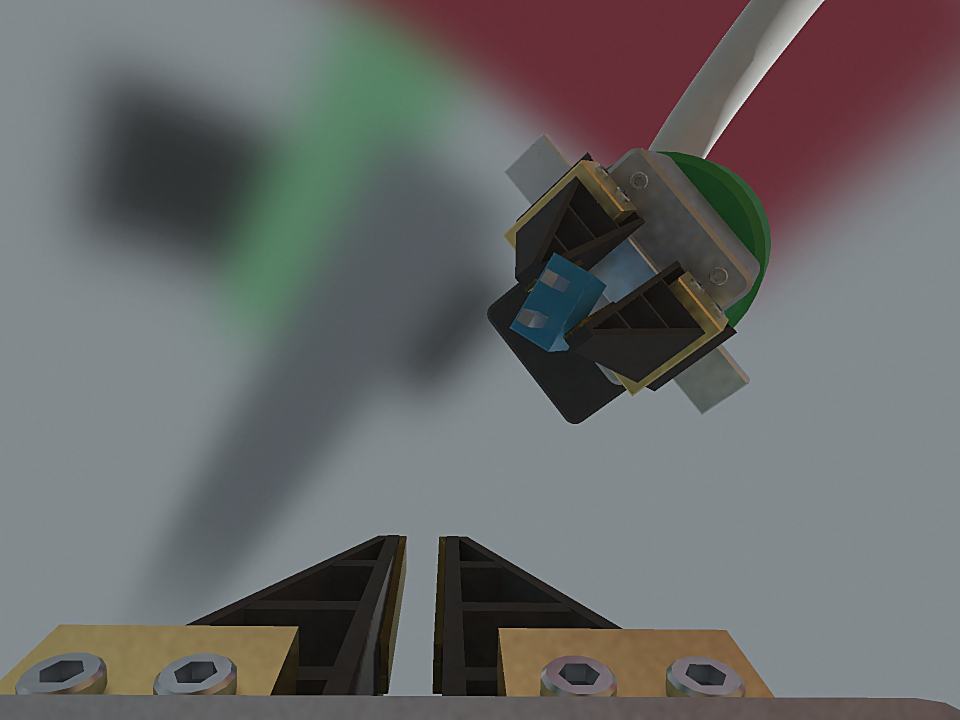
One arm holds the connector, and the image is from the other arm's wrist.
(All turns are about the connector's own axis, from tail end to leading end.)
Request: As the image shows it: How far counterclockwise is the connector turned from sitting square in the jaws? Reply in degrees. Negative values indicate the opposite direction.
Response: 20
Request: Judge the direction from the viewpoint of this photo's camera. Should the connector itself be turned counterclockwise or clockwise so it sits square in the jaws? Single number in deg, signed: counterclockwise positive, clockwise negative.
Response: -20
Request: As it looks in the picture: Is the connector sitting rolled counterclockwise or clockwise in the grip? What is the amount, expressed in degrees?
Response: counterclockwise, 20°
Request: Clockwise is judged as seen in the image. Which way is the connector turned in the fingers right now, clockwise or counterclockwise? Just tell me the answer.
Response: counterclockwise
